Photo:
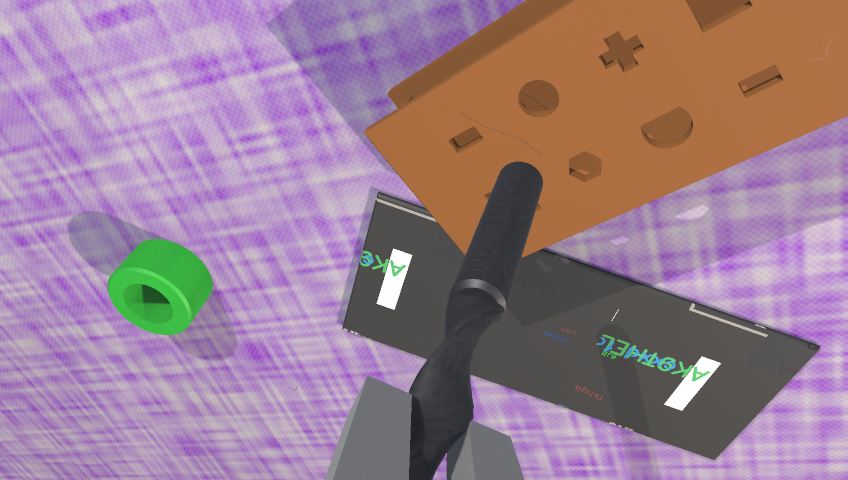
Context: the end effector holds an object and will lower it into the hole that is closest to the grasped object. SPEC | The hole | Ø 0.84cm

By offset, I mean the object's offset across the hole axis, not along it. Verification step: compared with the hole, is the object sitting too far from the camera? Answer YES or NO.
YES
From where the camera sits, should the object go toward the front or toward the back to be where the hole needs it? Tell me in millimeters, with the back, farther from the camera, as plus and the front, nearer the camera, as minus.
-3.8 mm
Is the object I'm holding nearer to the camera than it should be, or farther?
It's farther than it should be.
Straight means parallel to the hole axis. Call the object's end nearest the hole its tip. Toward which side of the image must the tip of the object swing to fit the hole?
Left
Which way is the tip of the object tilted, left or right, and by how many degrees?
Right, 4 degrees
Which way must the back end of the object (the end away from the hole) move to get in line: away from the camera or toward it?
Away from the camera
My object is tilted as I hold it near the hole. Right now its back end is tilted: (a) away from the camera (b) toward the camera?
b
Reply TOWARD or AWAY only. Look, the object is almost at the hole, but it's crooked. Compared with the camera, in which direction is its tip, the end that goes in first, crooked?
AWAY
